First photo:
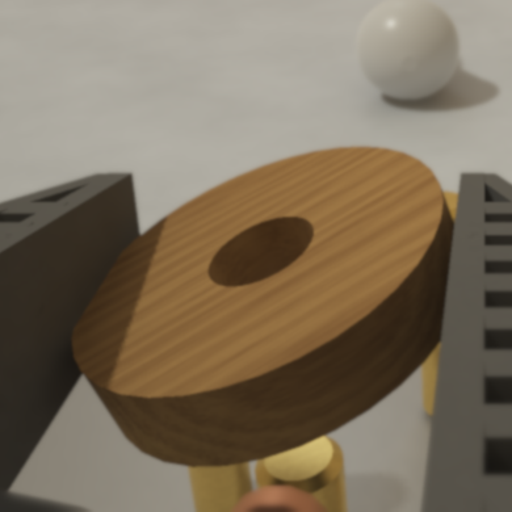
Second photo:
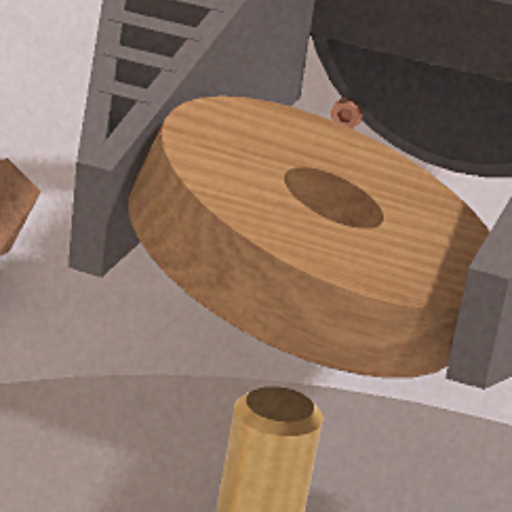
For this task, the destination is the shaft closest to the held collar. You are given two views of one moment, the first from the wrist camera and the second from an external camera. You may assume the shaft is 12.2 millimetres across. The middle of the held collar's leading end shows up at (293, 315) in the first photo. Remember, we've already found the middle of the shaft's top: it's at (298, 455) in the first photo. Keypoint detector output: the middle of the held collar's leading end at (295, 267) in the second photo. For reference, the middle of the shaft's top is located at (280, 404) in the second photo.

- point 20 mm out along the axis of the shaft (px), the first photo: (286, 335)
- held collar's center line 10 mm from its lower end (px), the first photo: (264, 255)
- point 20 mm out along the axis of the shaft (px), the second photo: (303, 275)
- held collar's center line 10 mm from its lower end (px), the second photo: (330, 203)
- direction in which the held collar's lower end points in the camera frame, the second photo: [-0.30, 0.74, 0.60]
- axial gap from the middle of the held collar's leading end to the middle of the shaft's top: 21.9 mm
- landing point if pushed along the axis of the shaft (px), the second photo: (270, 408)
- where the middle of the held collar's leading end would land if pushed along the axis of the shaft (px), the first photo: (306, 445)
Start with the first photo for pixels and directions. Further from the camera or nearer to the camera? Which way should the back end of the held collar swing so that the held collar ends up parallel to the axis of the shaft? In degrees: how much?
further, 1.2 deg
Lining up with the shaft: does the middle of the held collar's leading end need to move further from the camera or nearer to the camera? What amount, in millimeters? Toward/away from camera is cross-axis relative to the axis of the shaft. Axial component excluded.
nearer, 1.6 mm
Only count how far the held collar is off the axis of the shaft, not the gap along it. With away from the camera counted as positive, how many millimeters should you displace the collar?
-1.6 mm
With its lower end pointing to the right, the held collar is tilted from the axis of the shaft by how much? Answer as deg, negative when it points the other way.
16.6
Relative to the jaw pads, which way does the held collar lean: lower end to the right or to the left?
right
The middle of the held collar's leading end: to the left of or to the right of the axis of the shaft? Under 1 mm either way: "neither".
right
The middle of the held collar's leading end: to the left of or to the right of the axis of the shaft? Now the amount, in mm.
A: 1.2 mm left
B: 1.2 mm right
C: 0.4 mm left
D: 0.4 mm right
B
